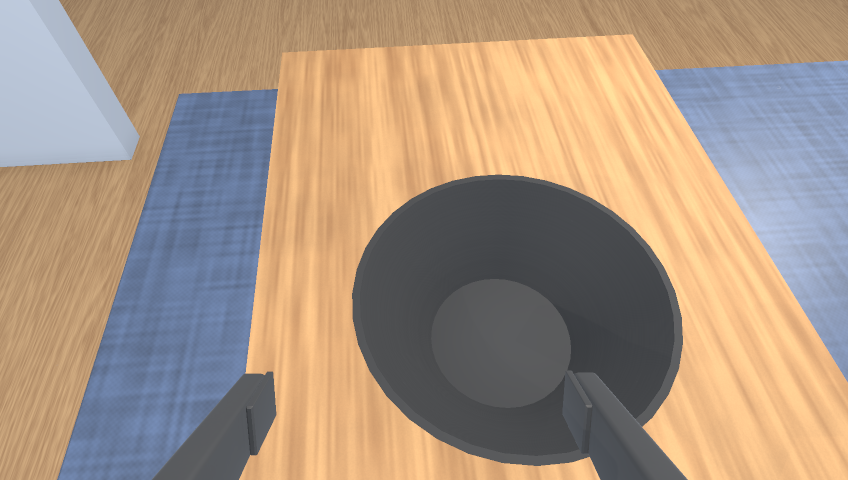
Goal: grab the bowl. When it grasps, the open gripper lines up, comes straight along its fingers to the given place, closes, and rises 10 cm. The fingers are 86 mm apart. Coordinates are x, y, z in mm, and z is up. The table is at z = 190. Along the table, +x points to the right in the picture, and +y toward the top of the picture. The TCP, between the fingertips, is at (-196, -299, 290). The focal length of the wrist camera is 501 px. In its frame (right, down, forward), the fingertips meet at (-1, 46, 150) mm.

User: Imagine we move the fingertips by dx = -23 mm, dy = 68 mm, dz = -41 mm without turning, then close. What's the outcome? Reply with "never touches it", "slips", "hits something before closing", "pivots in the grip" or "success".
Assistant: never touches it

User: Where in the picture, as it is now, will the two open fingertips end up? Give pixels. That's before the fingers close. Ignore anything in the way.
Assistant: (272, 275) and (466, 274)

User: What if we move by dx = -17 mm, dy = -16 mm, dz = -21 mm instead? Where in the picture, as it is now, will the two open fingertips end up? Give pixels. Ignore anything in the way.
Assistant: (227, 467) and (503, 466)

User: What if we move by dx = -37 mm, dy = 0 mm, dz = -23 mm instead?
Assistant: (180, 416) and (438, 415)

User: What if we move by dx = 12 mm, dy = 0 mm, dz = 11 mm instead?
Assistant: (310, 379) and (617, 378)

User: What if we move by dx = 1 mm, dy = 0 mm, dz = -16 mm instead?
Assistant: (290, 410) and (555, 409)

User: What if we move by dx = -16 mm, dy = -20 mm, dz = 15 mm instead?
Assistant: (184, 452) and (527, 450)

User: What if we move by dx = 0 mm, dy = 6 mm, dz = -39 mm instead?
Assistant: (302, 414) and (536, 414)
